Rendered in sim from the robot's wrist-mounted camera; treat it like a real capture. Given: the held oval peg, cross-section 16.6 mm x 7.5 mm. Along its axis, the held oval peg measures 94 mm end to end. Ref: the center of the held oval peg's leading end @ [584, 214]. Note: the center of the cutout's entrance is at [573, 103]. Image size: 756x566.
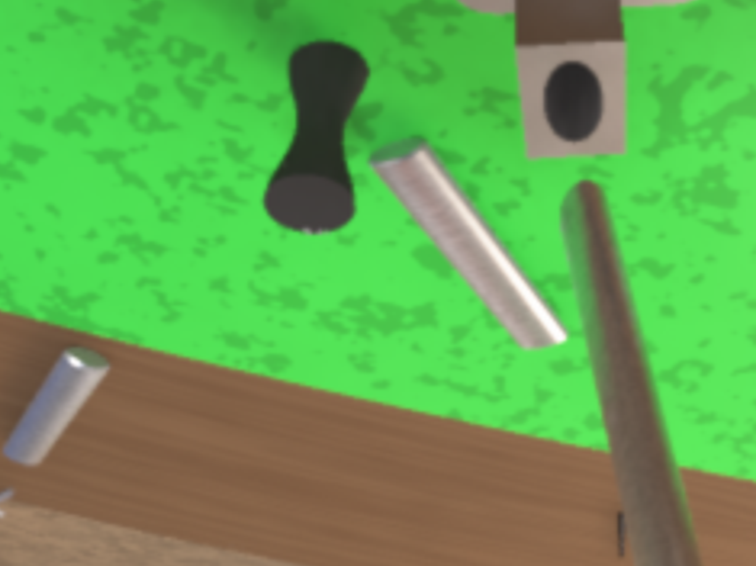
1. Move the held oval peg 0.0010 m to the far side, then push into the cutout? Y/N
No. Tilt the held oval peg's tail end 8° left, pivoting on its tip. Then make that move, and slide it straight in.

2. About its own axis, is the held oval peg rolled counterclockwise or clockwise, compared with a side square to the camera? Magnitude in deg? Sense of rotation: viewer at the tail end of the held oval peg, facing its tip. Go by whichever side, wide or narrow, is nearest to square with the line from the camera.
Clockwise, 7°

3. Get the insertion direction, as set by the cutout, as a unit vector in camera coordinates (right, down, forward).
[-0.04, -0.83, 0.56]

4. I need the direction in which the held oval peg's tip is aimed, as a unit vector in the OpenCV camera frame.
[-0.17, -0.79, 0.59]

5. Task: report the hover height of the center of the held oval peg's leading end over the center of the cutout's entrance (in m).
0.0231 m

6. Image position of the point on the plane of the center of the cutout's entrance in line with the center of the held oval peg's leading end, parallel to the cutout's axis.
[576, 98]

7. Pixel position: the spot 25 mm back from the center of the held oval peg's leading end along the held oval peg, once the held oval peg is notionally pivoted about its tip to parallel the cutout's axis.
[593, 366]
